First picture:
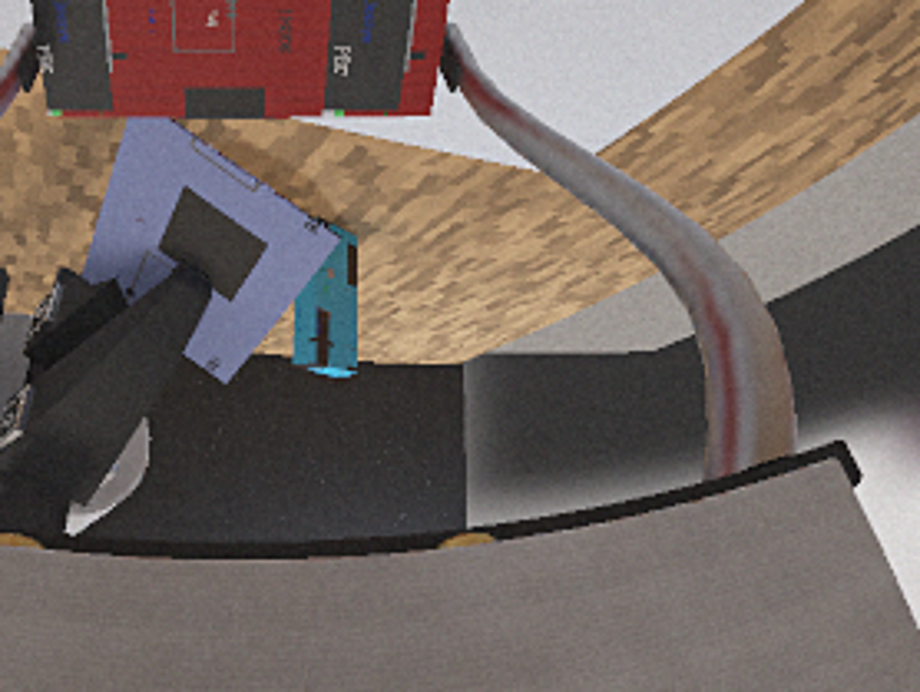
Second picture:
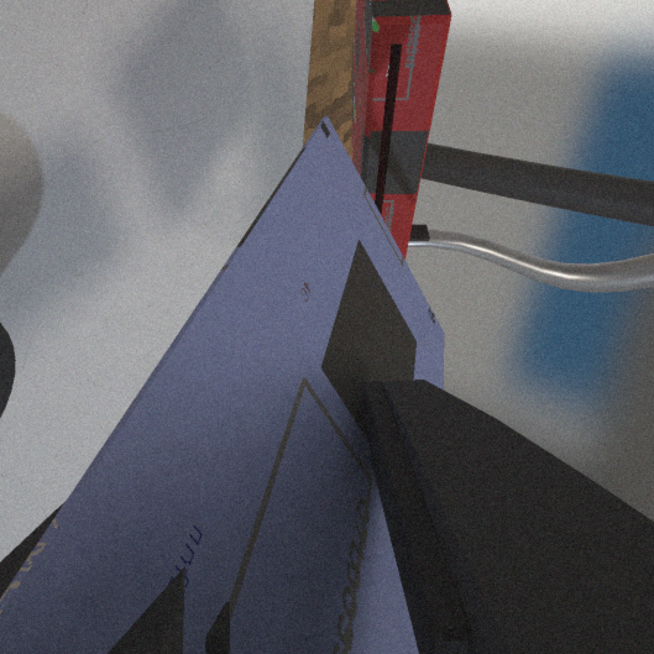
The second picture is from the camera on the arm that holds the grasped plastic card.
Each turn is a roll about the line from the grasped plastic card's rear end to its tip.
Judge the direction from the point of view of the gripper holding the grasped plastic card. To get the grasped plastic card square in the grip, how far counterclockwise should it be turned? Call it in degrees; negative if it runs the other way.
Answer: -25.9
